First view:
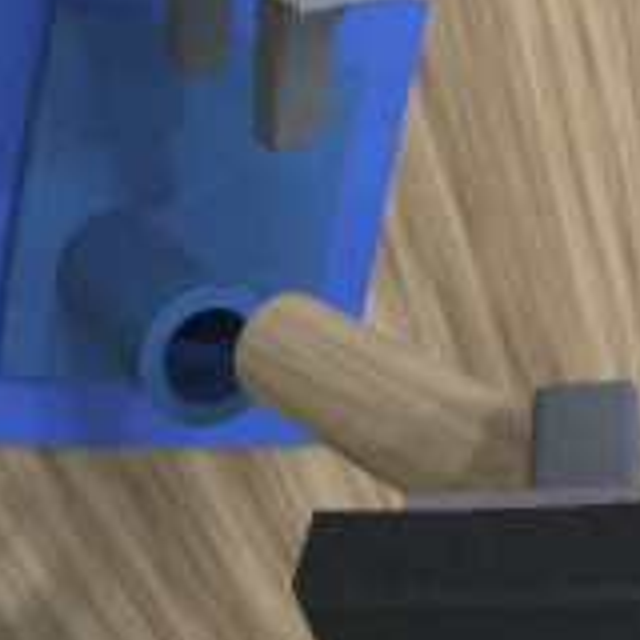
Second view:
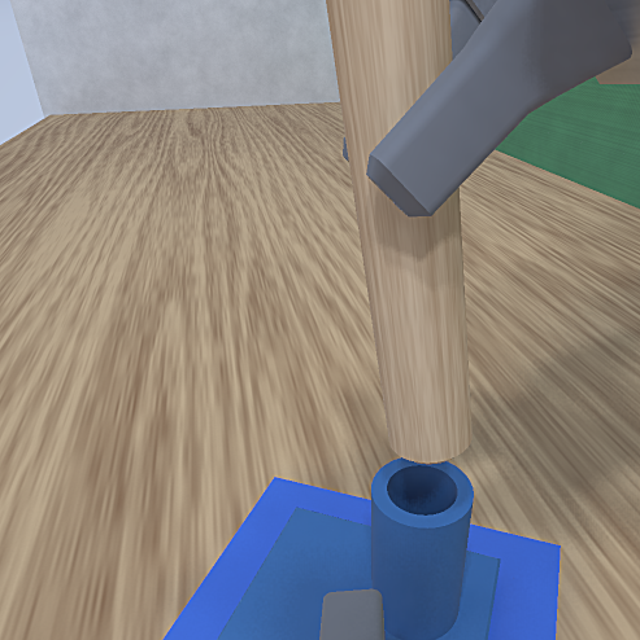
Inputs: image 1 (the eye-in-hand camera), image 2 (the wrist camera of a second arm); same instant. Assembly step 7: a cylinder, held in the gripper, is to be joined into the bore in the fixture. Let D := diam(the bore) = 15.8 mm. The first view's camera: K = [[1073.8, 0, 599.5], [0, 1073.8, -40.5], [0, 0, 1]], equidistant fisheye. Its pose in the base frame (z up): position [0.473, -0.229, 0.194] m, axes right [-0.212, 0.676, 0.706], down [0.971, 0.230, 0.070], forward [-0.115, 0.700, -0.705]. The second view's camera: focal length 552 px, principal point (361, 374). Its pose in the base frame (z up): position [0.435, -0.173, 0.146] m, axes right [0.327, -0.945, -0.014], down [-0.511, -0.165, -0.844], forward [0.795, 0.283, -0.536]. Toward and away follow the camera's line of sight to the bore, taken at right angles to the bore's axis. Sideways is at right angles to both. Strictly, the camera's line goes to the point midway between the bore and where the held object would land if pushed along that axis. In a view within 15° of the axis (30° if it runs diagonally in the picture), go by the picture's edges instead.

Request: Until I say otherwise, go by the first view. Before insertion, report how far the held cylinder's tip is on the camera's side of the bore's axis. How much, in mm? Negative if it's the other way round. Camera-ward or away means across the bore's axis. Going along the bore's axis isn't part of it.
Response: 8.4

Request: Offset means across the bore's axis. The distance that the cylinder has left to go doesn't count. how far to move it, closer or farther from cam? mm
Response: farther, 8.4 mm

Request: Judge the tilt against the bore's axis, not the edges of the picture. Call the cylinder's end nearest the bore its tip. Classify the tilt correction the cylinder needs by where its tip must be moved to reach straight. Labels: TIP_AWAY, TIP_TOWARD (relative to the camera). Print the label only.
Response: TIP_AWAY
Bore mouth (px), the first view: (211, 357)
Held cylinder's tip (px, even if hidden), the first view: (276, 344)
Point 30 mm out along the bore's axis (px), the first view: (315, 443)
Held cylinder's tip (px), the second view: (430, 443)
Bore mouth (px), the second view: (422, 489)
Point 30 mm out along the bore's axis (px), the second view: (429, 376)
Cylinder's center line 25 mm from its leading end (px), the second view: (418, 321)
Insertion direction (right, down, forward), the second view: [0.01, 0.84, 0.54]
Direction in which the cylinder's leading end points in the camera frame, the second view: [0.14, 0.86, 0.49]
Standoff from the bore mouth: 22.2 mm
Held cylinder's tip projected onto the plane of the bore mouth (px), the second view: (425, 526)
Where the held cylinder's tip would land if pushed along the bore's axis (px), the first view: (203, 289)

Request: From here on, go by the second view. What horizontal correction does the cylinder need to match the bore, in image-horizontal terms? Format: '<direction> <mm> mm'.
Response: left 1.2 mm

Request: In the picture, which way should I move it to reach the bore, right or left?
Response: left
